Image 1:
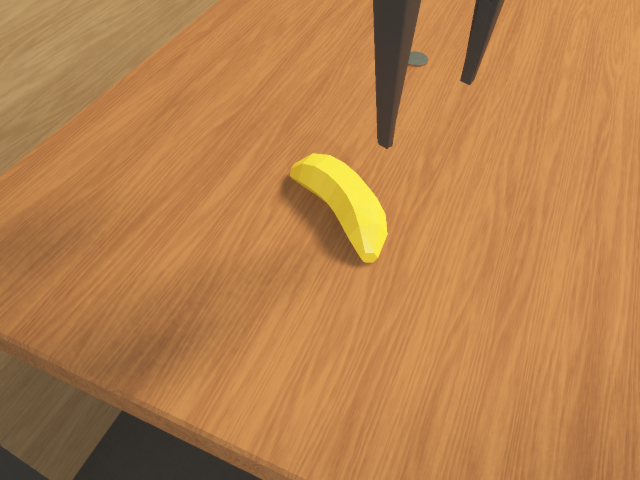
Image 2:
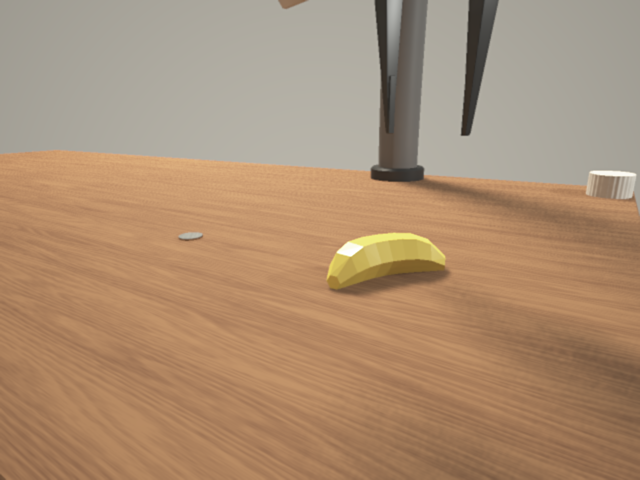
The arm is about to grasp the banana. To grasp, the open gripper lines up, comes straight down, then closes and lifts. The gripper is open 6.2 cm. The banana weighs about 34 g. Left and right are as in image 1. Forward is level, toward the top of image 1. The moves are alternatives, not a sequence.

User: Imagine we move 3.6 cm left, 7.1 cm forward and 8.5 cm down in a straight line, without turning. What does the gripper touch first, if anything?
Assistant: The banana

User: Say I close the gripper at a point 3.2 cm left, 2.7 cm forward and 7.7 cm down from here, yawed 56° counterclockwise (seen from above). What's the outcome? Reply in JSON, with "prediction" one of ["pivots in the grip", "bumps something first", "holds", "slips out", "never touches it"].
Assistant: {"prediction": "bumps something first"}

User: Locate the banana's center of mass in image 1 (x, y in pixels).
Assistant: (342, 196)

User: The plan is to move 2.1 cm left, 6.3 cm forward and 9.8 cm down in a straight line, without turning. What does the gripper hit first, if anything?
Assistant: The banana

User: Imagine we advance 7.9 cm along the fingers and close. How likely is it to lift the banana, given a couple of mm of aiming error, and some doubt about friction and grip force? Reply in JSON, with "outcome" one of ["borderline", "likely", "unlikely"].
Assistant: {"outcome": "unlikely"}

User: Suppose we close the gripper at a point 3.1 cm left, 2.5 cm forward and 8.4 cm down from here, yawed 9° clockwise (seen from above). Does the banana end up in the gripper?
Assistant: Yes.
